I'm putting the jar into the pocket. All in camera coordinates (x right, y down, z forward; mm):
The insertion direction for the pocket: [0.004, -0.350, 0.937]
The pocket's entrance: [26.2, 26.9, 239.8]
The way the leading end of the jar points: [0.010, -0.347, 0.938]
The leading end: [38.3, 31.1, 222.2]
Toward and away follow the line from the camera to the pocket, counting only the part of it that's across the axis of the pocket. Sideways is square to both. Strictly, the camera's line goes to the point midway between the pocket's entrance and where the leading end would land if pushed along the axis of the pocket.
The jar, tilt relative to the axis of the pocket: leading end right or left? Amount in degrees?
right, 0.3°
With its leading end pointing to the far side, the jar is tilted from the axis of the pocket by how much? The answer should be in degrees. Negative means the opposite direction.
0.3
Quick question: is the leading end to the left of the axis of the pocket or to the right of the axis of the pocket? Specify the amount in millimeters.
right, 12.3 mm
